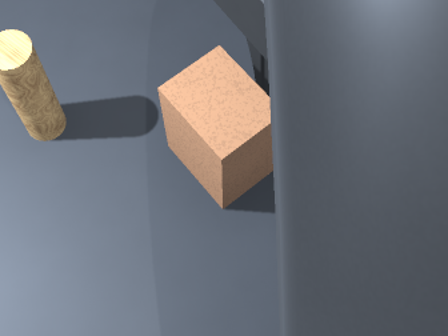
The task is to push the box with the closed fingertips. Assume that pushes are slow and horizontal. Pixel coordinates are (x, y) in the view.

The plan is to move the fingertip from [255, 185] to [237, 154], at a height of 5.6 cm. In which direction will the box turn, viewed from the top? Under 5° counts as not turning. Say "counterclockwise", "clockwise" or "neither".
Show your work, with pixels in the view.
In the view, it goes mostly up.
The center of mass is at [221, 130]. Projected to the push's height, it's at [221, 124].
The push's line passes through the center of mass.
Pushing up, through the center of mass, slides it with almost no turn.
Answer: neither
